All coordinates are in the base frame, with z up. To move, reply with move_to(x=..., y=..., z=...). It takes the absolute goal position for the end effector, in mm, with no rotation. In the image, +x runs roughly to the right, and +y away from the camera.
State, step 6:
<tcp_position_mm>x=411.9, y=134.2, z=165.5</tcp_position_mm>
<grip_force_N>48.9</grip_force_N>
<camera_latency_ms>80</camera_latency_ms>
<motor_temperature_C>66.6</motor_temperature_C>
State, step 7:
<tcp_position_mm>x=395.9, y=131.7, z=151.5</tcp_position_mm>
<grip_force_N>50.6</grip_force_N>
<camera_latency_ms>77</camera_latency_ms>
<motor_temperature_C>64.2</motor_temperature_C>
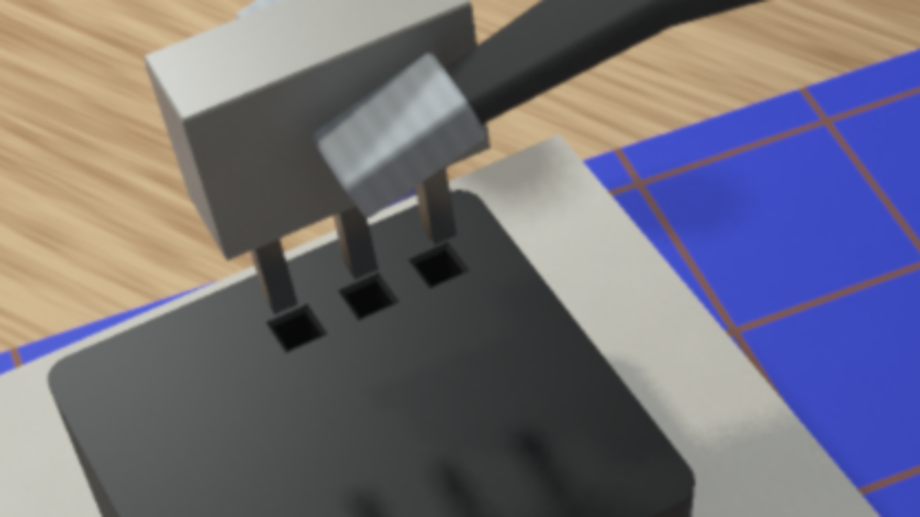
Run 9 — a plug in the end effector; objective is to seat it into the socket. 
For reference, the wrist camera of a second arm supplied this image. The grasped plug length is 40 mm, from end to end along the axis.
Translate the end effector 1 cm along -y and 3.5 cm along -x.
move_to(x=360.9, y=121.7, z=151.5)

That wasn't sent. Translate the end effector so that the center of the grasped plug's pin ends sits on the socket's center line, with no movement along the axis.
move_to(x=395.0, y=144.1, z=151.5)

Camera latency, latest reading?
77 ms
